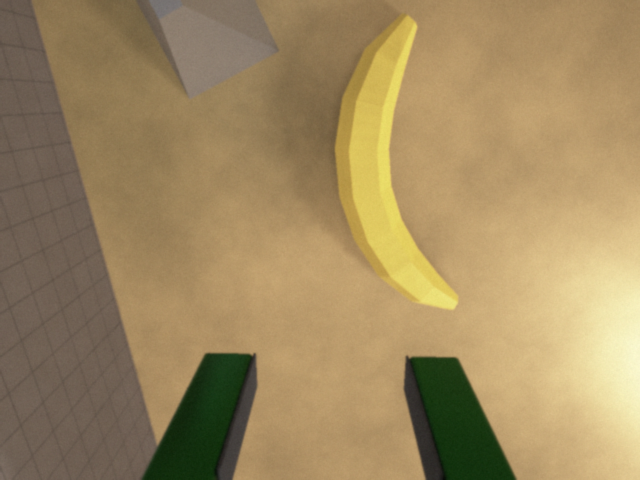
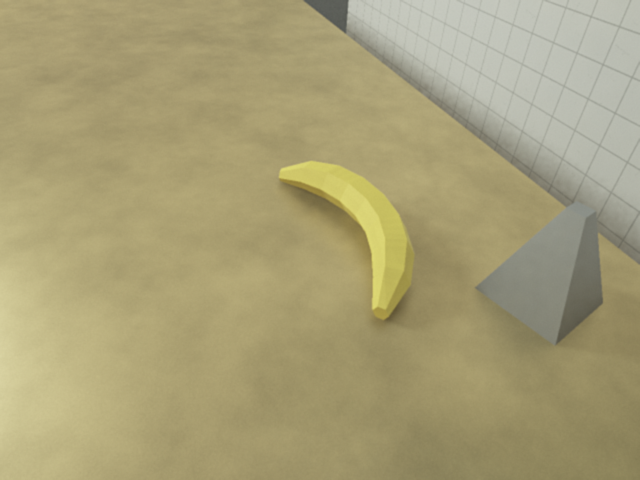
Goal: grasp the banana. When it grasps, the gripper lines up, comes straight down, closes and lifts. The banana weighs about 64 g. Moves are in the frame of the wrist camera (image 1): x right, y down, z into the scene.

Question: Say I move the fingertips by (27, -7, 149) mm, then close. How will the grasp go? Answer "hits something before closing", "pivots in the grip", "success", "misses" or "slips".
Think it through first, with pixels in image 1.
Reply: Open fingertips: (338, 285) and (404, 286)
Their height above the table: 8 mm
Way in: a finger hits the banana at (408, 287).
Answer: hits something before closing
